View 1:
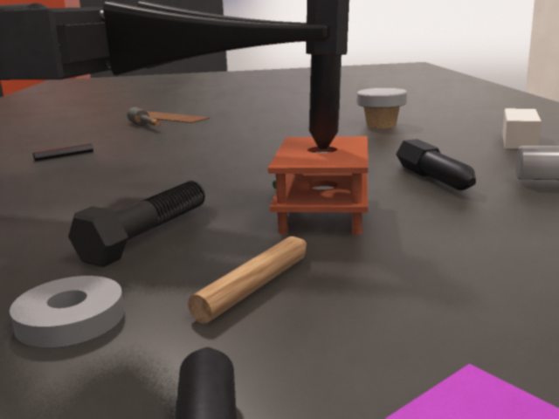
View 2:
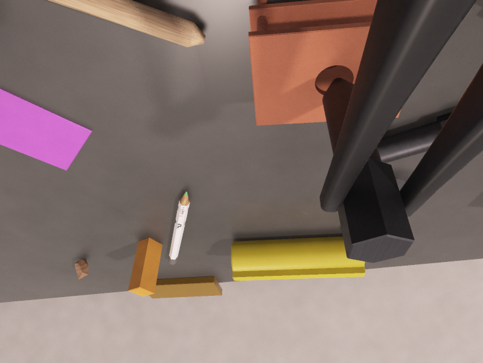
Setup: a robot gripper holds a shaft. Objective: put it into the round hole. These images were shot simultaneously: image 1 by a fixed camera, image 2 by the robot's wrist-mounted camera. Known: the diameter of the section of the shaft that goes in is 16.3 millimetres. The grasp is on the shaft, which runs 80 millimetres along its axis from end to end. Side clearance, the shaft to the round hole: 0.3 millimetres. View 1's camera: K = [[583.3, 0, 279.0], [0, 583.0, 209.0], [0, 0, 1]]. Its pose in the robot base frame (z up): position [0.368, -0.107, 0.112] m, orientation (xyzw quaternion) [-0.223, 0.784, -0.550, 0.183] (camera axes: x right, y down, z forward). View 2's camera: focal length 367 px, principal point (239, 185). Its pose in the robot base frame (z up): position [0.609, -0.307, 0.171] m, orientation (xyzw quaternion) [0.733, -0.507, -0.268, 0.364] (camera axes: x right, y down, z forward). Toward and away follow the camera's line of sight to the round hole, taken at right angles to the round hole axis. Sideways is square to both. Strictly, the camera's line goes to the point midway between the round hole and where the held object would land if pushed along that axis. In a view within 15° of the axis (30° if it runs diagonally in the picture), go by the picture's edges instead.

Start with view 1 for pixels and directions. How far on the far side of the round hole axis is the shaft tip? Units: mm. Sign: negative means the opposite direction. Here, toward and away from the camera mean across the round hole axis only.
2

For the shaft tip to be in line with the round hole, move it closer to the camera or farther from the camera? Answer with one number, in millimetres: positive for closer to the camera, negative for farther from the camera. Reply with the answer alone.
2

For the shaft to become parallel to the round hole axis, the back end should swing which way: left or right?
Left

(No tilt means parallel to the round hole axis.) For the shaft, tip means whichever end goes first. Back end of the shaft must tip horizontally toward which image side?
Left

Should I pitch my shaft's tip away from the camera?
Yes.

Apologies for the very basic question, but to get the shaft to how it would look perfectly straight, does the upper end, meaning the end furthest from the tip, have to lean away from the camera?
No
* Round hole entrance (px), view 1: (322, 149)
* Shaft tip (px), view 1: (323, 148)
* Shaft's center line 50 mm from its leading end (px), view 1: (326, 54)
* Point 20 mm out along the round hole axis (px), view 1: (321, 113)
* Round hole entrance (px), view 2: (334, 81)
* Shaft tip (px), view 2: (337, 82)
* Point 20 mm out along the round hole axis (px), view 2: (340, 112)
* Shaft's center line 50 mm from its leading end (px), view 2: (360, 174)
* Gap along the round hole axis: 0 mm
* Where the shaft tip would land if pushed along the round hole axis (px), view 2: (337, 81)
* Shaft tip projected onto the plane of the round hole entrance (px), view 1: (323, 148)
